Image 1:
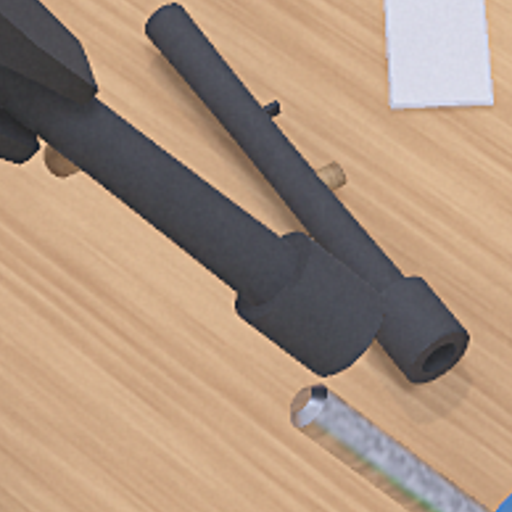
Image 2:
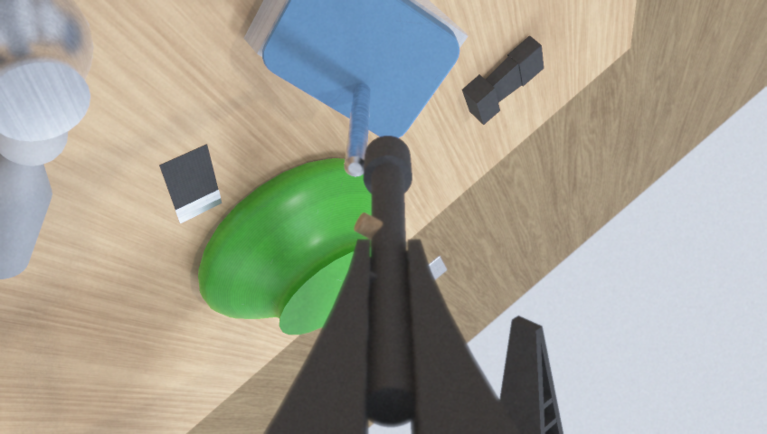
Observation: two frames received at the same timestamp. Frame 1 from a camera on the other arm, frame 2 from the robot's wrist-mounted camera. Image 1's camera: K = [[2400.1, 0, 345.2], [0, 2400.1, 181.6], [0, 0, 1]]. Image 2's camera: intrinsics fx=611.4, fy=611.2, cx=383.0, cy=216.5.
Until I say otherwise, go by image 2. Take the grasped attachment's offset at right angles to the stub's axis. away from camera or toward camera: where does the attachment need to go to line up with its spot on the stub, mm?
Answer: away from camera, 3.8 mm

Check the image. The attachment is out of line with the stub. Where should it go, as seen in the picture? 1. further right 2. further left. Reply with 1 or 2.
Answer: 2
